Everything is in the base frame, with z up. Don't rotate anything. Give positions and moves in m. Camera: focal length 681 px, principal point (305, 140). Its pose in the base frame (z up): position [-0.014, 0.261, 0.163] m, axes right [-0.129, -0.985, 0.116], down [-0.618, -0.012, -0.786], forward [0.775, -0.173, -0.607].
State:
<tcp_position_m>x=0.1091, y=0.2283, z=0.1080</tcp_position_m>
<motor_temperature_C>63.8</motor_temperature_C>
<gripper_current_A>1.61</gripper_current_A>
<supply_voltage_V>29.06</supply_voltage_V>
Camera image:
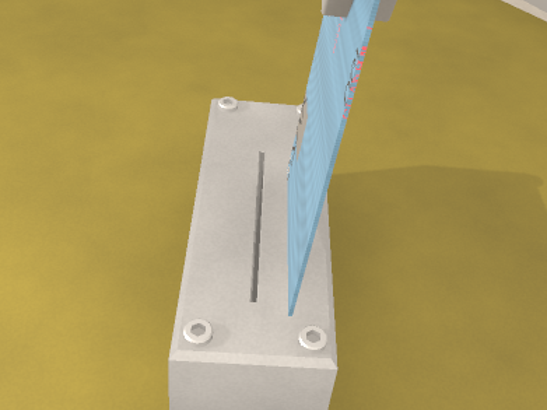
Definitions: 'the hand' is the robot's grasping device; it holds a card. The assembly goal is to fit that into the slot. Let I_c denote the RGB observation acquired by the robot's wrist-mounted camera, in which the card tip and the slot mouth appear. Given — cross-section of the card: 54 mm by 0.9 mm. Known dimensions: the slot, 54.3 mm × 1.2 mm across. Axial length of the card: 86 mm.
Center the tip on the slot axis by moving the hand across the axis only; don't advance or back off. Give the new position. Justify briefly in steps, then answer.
Now at x=0.1091, y=0.2283, z=0.1080
Move by x=0.0099, y=0.0064, z=0.0000
x: 0.1091 + 0.0099 = 0.1190
y: 0.2283 + 0.0064 = 0.2347
z: 0.1080 + 0.0000 = 0.1080
Answer: x=0.1190, y=0.2347, z=0.1080

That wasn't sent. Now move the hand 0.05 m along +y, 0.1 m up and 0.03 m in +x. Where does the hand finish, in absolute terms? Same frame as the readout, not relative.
x=0.1391, y=0.2783, z=0.2080

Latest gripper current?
1.61 A
